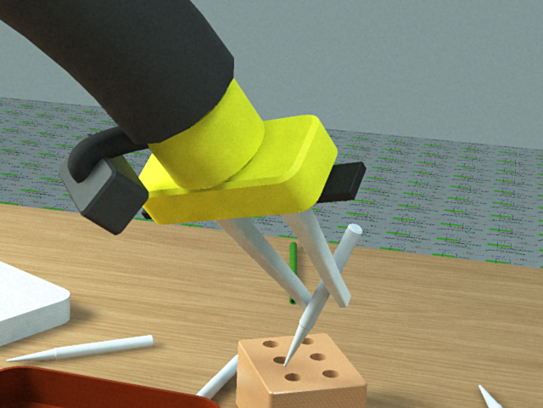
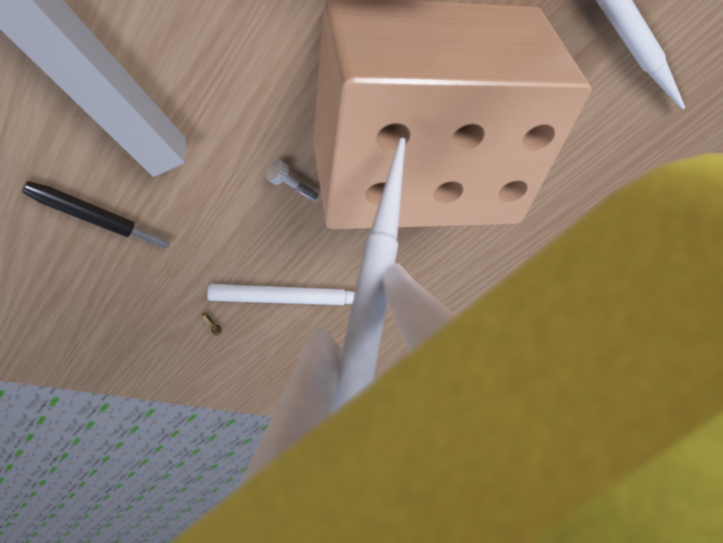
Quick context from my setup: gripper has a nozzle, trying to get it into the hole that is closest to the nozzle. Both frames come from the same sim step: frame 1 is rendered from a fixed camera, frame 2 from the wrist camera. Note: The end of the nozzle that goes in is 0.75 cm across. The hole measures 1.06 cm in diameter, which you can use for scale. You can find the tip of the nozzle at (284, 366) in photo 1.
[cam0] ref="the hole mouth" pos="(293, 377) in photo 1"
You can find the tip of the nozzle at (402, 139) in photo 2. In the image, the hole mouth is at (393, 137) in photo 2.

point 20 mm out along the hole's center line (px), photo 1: (295, 346)
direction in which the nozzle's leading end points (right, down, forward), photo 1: [-0.37, 0.80, 0.48]
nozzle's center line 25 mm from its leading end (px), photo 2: (387, 214)
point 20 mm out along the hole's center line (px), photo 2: (406, 184)
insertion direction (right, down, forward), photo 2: [-0.15, -0.80, 0.58]
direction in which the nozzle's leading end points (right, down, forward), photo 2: [0.19, -0.90, 0.40]
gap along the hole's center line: 0.0078 m
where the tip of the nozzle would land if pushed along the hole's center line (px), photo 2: (397, 122)
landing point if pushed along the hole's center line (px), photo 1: (284, 377)

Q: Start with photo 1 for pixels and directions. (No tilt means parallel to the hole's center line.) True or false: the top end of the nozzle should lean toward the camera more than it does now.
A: False

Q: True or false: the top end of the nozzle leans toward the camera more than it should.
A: True

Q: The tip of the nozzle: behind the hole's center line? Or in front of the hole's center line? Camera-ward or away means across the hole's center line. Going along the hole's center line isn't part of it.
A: in front
